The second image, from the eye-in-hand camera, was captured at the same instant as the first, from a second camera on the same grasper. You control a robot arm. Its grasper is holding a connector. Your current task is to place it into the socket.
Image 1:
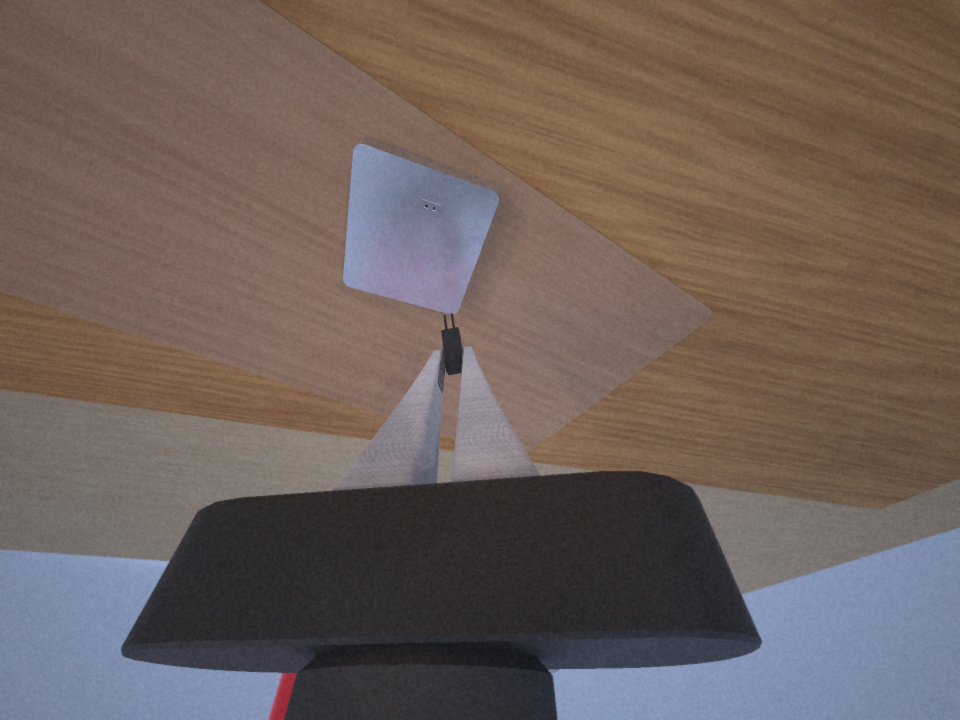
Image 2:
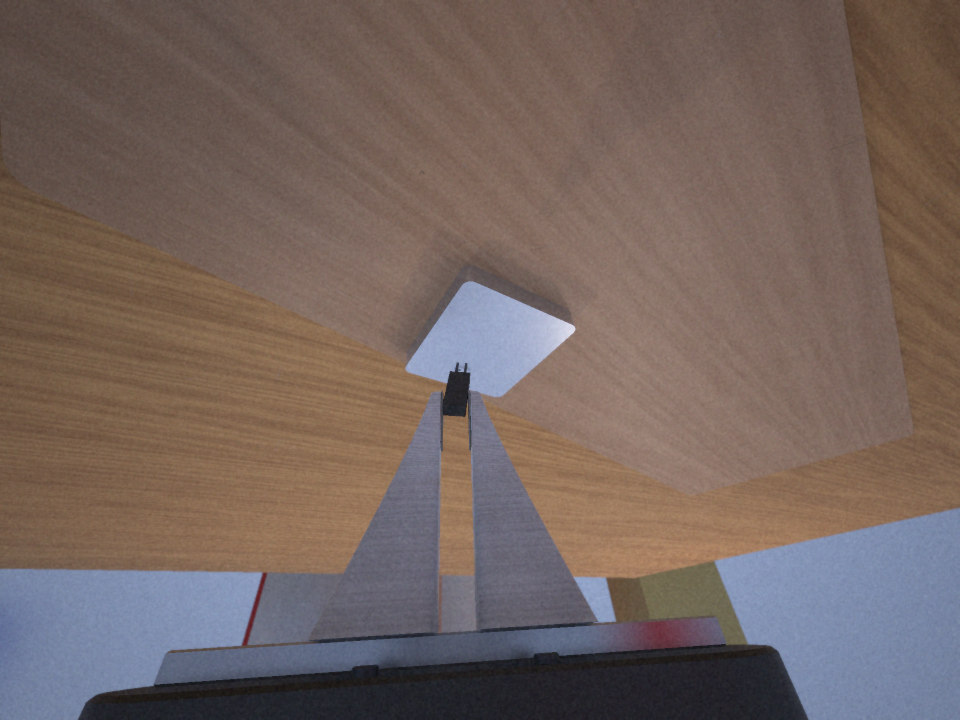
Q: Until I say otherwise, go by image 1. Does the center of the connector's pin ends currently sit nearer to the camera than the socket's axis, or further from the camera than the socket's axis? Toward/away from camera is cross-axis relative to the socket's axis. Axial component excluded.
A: further

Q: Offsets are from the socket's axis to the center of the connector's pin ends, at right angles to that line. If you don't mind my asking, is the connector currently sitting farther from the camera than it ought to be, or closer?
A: farther

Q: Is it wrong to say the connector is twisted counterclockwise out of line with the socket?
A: No

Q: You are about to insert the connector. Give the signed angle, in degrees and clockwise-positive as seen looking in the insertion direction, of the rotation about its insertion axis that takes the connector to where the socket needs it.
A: +28°

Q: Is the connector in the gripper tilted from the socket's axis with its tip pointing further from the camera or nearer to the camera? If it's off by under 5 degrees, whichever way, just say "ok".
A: nearer

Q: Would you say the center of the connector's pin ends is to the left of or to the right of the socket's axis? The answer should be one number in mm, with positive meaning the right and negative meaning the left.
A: 16.0

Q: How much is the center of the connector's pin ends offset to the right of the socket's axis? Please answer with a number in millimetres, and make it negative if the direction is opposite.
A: 16.0

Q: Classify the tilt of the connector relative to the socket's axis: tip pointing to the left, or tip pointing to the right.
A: left
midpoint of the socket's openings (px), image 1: (430, 207)
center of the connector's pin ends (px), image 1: (448, 314)
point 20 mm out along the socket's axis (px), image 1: (425, 227)
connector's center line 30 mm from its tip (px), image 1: (456, 371)
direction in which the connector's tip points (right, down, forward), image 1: [-0.16, -0.88, 0.45]
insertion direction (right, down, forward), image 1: [0.00, -0.71, 0.71]
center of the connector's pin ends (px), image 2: (462, 363)
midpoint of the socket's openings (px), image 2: (462, 371)
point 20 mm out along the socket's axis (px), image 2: (462, 402)
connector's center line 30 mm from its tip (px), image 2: (454, 411)
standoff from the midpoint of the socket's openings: 26.2 mm
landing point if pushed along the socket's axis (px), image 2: (461, 318)
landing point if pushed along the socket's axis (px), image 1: (451, 283)
